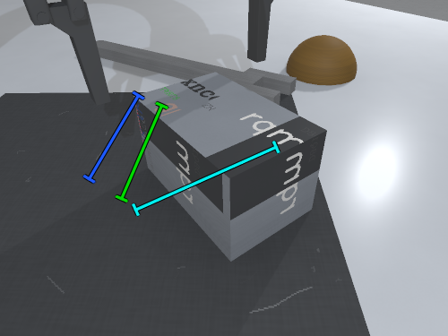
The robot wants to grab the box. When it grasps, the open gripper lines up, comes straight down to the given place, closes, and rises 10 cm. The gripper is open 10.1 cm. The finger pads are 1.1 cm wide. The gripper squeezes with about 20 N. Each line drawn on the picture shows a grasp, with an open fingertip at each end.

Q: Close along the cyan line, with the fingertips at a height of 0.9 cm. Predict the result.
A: It's held firmly, and lifts cleanly.
